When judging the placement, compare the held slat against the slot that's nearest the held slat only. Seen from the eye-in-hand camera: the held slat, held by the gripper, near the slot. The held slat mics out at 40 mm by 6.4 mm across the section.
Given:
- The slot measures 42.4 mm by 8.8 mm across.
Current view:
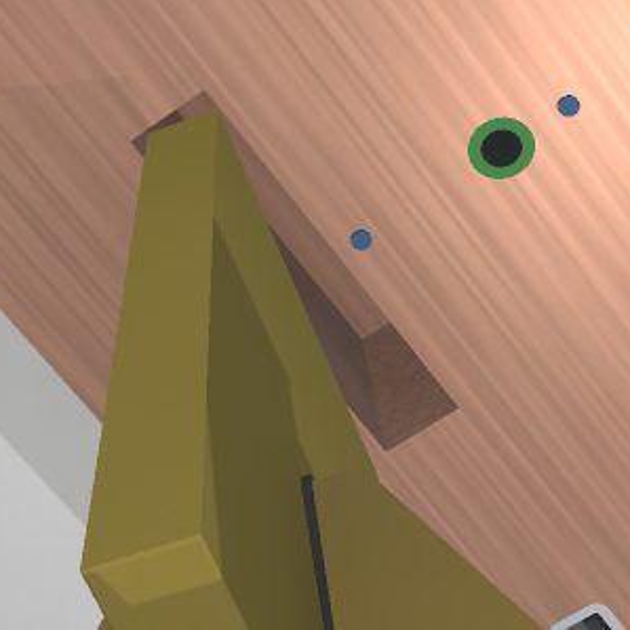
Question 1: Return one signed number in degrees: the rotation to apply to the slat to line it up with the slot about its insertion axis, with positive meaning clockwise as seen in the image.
-14.5

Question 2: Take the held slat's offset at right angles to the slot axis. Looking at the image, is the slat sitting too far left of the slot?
Yes

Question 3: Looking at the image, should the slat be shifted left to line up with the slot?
No

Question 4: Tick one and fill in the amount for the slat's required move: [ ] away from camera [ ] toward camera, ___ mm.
Away from camera, 2.3 mm

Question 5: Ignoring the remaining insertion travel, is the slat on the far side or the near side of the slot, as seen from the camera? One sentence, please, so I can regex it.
It is on the near side.

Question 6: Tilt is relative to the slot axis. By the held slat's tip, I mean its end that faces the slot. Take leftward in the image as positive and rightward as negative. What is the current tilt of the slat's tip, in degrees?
-1.6°
